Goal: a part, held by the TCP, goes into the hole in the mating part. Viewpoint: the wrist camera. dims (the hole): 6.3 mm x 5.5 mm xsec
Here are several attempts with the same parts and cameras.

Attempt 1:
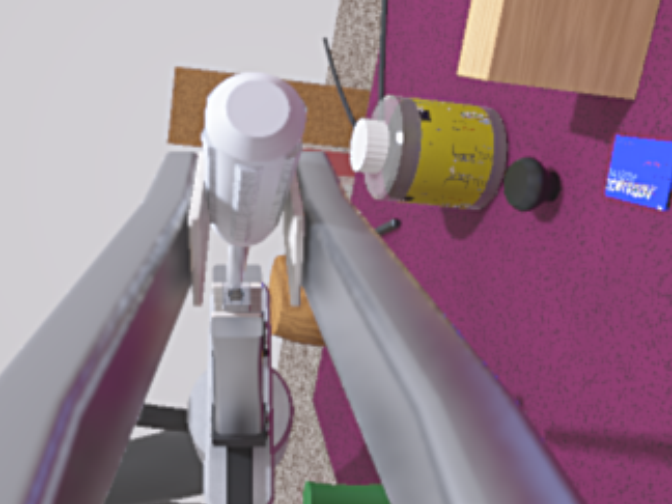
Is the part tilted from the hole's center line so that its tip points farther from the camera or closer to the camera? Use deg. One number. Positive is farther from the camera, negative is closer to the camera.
9
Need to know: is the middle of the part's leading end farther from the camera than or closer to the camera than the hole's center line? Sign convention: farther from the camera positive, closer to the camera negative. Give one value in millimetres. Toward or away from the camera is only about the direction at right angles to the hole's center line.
1.2
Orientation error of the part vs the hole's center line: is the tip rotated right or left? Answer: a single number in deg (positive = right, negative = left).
-2

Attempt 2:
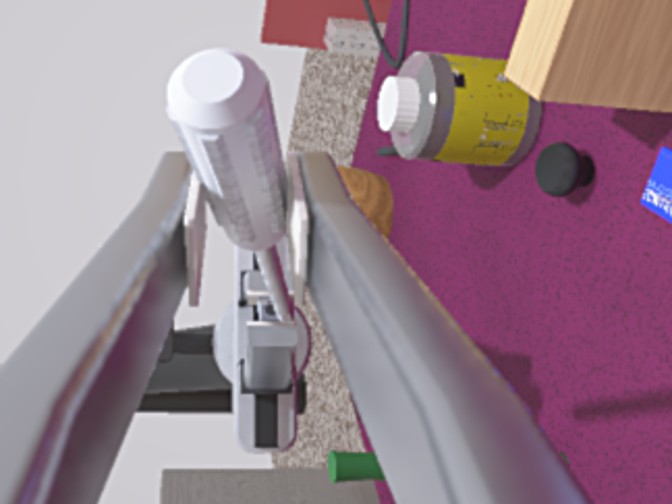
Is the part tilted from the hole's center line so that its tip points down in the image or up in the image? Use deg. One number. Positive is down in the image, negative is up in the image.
14
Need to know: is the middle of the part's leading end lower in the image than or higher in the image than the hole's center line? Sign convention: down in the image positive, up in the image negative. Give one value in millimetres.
3.3
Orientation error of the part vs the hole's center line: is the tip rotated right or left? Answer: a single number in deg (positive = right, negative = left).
8

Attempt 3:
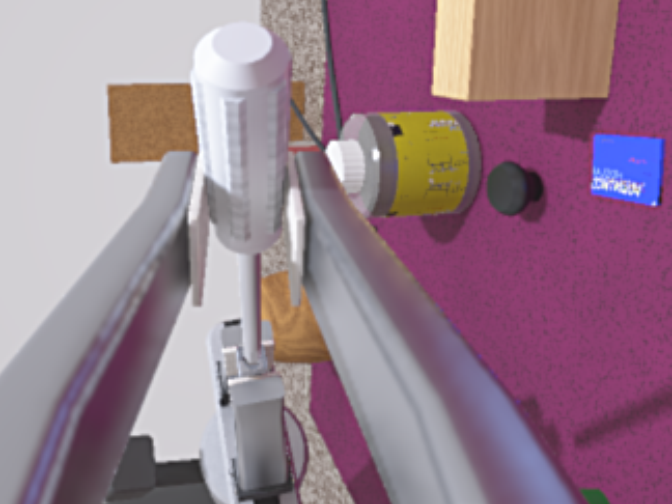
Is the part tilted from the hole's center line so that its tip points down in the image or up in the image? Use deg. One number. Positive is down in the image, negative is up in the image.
7
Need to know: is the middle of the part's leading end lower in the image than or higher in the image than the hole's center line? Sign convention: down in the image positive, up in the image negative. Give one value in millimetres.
2.0
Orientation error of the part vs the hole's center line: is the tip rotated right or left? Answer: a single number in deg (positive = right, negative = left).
1

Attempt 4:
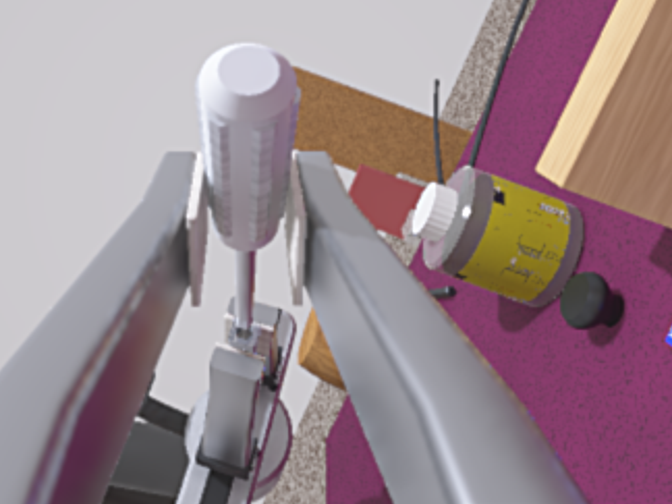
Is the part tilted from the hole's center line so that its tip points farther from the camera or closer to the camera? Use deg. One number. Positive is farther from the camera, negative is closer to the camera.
0
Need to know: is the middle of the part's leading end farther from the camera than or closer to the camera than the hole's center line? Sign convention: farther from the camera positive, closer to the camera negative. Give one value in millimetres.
0.1
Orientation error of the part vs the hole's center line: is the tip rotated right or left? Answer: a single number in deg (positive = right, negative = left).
0

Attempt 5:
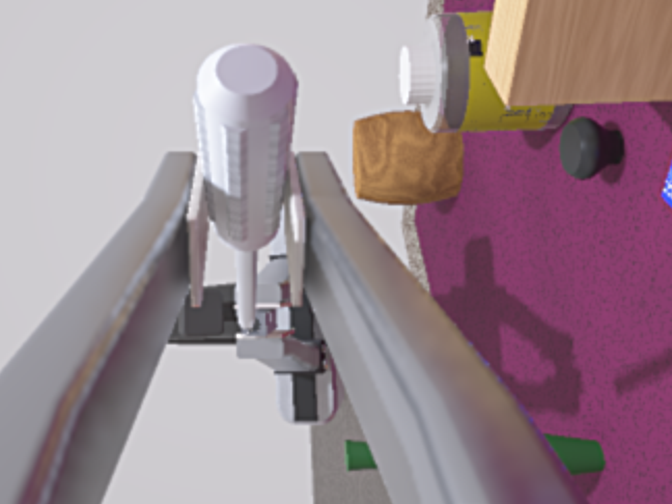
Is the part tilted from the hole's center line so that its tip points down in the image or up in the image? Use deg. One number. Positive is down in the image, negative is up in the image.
24
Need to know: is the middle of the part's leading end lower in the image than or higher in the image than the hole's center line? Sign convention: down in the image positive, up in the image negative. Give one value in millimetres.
-5.2
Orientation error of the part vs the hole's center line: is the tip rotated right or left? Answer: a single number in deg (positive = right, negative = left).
-12

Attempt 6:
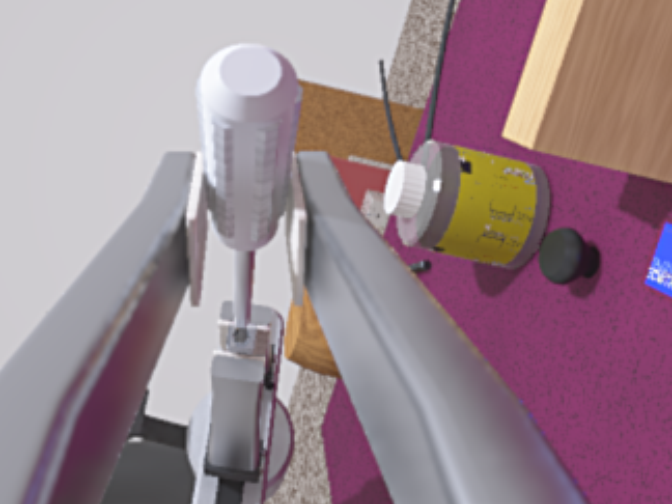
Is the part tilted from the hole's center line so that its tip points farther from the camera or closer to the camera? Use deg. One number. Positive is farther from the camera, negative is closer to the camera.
0
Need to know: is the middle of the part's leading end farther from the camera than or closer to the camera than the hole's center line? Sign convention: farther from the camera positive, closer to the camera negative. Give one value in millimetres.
2.4
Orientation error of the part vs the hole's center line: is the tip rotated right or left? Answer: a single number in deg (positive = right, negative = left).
-1

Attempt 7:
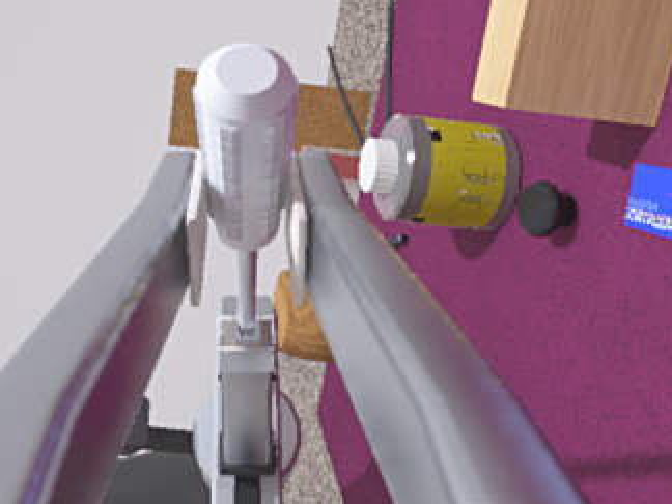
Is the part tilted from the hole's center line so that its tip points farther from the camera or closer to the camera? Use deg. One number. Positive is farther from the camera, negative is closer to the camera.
0
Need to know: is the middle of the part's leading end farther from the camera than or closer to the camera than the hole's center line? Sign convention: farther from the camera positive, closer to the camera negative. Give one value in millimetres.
0.0
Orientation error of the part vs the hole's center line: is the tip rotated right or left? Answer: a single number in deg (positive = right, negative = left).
0

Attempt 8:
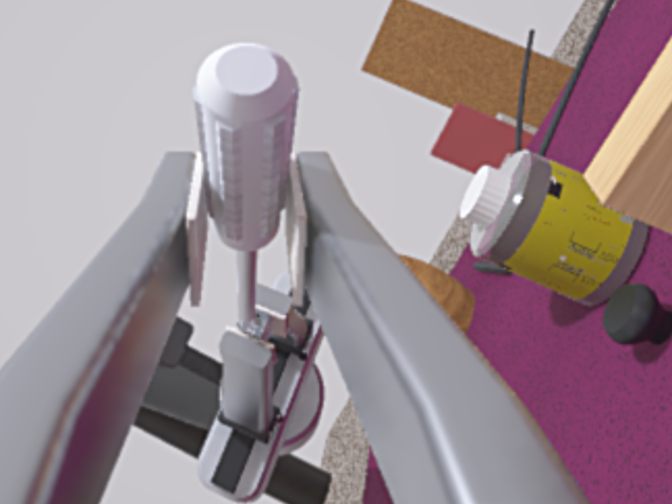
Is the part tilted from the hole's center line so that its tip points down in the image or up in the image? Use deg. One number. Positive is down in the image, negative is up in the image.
6
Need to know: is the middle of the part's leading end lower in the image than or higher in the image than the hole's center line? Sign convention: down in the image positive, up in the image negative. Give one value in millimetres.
2.8
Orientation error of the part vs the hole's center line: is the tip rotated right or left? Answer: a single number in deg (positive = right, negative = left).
-6
